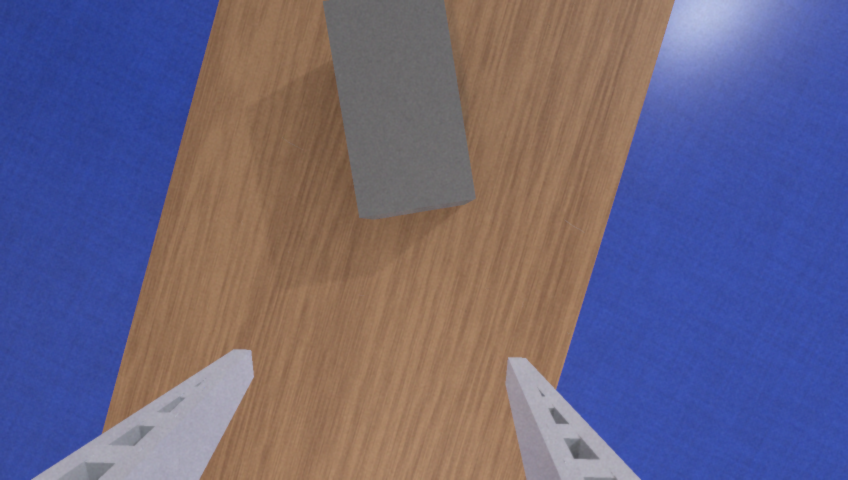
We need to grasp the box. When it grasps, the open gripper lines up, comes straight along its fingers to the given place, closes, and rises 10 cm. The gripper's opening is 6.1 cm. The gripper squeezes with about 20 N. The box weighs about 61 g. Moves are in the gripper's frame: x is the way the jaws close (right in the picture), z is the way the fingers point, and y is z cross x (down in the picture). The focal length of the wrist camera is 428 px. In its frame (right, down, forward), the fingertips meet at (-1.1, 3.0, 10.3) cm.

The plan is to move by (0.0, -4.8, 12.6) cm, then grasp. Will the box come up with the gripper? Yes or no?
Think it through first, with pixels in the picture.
Open fingertips: (345, 131) and (470, 134)
Their height above the table: 2.5 cm
Way in: clear.
The fingers overlap it by 2.9 cm from their tips.
Width at the pads: 5.4 cm
Once gripped, the pads press on it about 10° from head-on.
Weight: about 61 g
Center of mass: (402, 116)
The pads can hold that.
Answer: Yes
